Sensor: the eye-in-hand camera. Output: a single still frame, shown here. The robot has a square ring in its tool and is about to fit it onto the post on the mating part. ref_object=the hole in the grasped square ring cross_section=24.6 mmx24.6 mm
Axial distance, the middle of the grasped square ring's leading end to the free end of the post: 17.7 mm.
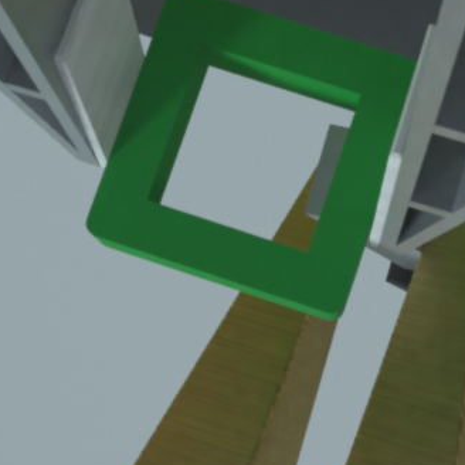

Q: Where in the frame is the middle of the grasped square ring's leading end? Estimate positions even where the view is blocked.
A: [258, 163]
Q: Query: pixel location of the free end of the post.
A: [358, 177]
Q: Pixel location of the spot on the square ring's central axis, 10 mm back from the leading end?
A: [254, 147]
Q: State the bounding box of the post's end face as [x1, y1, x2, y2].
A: [304, 123, 415, 233]
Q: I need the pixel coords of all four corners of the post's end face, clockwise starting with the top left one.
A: [329, 123], [415, 140], [389, 233], [304, 212]
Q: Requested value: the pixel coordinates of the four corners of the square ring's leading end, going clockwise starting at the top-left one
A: [180, 8], [419, 83], [339, 324], [95, 243]
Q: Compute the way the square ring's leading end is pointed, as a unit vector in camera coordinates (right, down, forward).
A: [0.03, 0.13, 0.99]
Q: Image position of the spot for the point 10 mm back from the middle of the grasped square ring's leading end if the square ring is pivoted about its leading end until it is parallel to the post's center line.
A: [230, 146]
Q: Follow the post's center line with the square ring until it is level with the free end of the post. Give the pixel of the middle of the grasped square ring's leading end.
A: [302, 189]
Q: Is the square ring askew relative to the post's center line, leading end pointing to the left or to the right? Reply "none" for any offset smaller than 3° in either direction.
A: Left
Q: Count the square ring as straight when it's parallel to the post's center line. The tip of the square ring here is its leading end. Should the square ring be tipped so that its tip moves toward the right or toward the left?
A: Its tip should move toward the right.
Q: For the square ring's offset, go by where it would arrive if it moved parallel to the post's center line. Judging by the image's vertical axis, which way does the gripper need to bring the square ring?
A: Up
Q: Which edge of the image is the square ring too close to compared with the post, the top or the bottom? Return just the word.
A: bottom
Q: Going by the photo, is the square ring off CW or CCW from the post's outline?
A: It's off 1.6° CW.
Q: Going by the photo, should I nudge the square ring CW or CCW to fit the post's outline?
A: Nudge it 1.6° CCW.
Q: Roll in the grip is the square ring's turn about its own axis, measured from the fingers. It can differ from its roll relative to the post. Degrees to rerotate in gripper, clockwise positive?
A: -1.6°
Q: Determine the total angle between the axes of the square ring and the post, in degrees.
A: 21.2°
